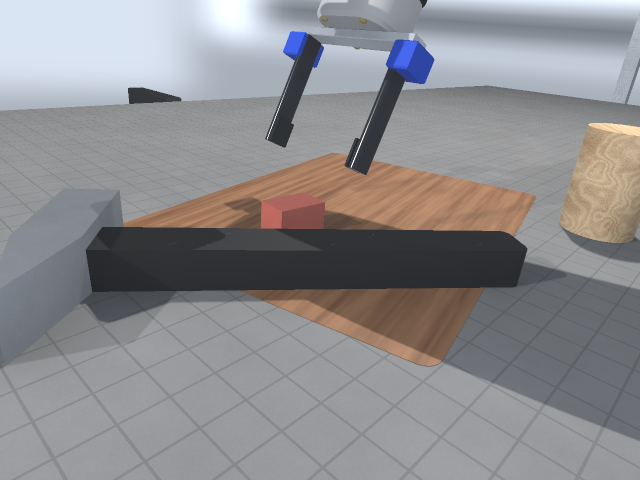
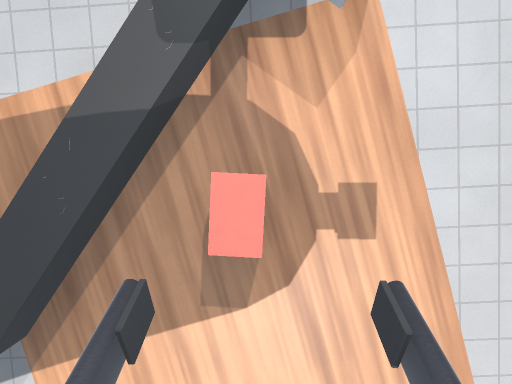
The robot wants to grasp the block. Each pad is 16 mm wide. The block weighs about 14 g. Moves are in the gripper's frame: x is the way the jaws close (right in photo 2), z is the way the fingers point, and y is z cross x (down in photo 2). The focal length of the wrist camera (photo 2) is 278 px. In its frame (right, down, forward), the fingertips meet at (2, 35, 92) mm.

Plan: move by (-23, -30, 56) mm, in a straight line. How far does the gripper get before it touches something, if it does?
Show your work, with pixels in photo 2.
Path of the gripper's tip: (261, 296) to (211, 152)
Height above the table: 44 mm to 6 mm
After 49 mm, a finger hits the hammer at (114, 168).
Answer: About 49 mm
